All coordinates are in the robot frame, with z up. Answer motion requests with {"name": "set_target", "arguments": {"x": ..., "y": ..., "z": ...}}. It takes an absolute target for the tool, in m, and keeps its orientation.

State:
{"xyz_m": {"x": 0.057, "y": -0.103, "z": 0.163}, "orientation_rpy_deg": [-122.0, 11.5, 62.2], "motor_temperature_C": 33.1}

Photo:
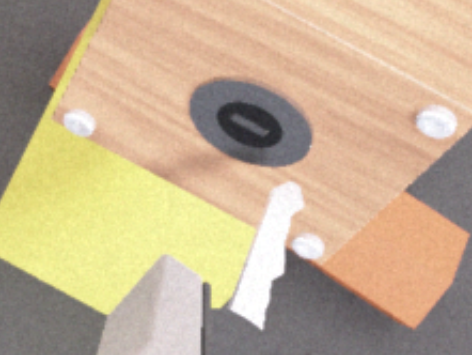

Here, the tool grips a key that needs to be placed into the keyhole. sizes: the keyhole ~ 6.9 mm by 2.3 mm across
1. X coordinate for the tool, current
0.057 m
